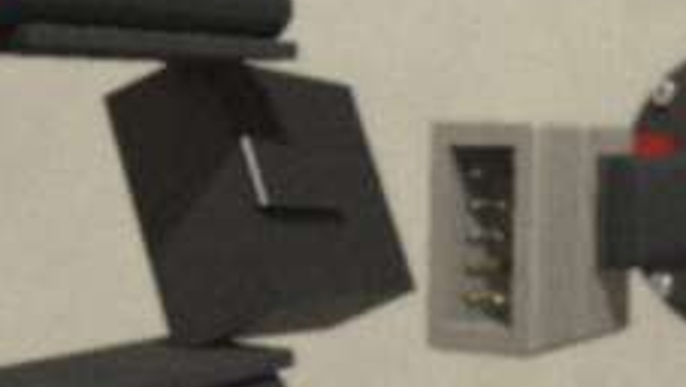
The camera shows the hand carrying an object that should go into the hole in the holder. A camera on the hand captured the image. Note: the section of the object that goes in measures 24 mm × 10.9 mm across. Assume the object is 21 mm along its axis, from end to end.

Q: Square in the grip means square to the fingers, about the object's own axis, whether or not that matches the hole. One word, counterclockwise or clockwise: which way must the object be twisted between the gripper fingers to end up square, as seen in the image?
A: clockwise

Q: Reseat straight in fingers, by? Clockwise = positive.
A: +24°

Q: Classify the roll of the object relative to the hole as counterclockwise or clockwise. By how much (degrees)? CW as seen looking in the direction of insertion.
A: counterclockwise, 25 deg

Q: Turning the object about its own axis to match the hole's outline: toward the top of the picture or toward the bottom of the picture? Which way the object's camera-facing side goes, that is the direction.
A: down

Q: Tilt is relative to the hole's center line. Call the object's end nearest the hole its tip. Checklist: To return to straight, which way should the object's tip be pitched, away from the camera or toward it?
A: The tip should be pitched 11° toward the camera.

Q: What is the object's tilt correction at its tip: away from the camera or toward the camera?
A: The tip needs 11° toward the camera.

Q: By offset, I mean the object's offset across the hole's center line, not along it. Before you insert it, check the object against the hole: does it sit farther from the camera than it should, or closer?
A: Closer

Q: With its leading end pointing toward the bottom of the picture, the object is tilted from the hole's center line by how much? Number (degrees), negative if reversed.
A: 4

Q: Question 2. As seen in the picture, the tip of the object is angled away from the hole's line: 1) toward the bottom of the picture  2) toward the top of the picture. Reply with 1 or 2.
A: 1

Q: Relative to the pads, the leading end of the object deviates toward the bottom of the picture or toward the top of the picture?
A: down

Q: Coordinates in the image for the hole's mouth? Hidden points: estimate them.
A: (479, 236)

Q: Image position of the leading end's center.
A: (342, 205)

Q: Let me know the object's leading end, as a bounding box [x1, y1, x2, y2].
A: [268, 85, 418, 329]

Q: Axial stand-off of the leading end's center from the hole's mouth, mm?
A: 27.8 mm

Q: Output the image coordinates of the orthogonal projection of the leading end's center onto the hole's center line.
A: (305, 256)

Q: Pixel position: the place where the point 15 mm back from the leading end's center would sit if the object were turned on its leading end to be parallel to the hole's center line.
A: (217, 214)

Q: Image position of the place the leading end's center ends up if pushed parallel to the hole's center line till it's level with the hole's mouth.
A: (511, 194)
